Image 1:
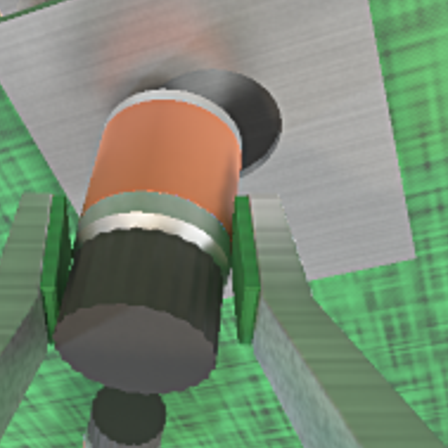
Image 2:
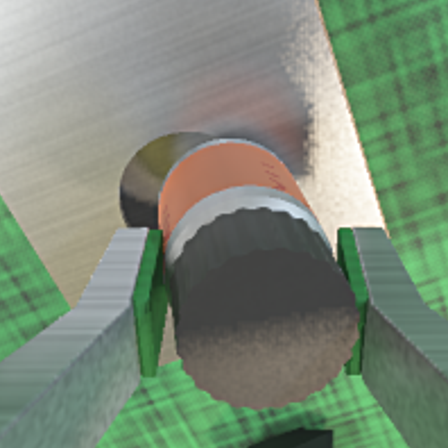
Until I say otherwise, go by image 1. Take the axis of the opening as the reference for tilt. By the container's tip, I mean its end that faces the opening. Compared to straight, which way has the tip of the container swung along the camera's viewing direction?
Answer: Toward the camera

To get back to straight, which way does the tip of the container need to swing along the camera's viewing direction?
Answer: Away from the camera

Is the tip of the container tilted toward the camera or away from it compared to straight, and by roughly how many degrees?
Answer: Toward the camera, 4°

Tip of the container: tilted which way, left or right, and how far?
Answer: 7° to the right

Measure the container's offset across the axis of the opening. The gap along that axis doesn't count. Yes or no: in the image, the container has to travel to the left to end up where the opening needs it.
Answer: No

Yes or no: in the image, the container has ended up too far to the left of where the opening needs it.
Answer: Yes

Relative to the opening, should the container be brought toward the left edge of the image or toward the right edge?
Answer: It should be brought toward the right edge.
